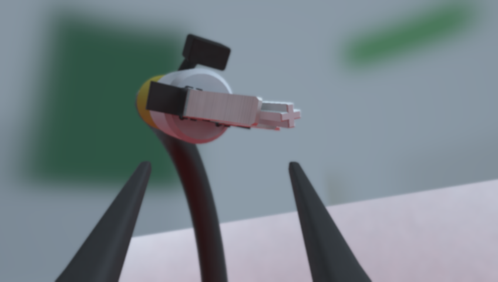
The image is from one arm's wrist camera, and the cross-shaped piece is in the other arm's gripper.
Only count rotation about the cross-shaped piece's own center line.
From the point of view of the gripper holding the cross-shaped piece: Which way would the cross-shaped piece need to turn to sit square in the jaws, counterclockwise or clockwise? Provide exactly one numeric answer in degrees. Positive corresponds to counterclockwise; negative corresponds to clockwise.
19

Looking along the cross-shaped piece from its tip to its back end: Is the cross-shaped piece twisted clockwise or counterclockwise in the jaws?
counterclockwise

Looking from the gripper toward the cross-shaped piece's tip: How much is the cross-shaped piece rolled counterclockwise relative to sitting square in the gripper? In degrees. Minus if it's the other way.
-19
